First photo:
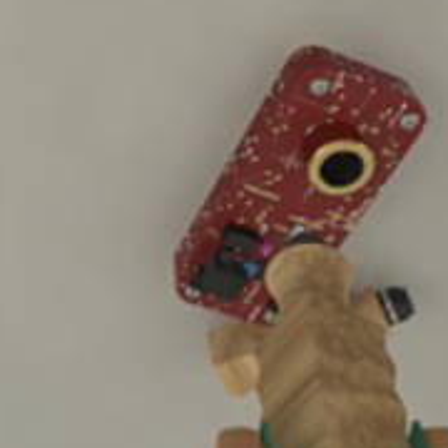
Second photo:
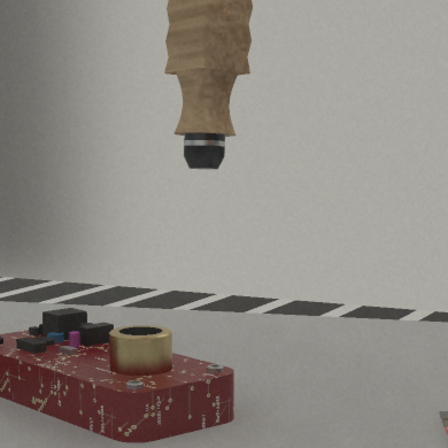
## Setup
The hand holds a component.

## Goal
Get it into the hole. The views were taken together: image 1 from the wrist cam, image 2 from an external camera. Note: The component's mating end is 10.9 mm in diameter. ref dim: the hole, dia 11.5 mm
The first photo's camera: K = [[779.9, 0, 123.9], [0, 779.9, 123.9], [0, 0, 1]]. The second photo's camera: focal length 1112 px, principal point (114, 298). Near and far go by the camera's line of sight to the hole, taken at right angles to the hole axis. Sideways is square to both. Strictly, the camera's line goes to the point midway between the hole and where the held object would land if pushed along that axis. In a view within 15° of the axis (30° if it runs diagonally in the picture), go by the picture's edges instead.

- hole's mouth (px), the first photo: (341, 169)
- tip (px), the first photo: (304, 246)
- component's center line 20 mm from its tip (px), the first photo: (315, 319)
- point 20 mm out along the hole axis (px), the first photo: (362, 218)
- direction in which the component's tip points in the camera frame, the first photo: [0.10, -0.51, 0.85]
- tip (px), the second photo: (203, 168)
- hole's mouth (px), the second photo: (140, 331)
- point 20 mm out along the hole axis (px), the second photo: (139, 255)
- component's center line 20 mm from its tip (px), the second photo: (206, 92)
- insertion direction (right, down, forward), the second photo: [0.02, 0.99, 0.17]
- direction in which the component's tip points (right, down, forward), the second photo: [-0.03, 1.00, 0.08]
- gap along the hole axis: 0.0413 m
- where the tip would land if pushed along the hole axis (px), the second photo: (204, 321)
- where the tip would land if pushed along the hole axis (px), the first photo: (270, 137)
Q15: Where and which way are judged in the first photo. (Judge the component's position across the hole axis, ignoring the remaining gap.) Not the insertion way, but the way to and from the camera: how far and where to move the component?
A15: 16.0 mm farther from the camera
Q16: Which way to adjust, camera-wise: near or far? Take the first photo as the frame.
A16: Far.
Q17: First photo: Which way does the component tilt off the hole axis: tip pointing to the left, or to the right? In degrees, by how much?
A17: 6° right
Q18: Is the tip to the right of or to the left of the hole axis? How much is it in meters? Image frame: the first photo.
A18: 0.0134 m left
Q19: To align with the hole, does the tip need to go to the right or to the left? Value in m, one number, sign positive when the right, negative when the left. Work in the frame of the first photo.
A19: 0.0134
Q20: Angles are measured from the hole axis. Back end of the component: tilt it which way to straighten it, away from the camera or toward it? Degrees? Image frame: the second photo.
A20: Toward the camera, 5°
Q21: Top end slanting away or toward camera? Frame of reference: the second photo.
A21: away
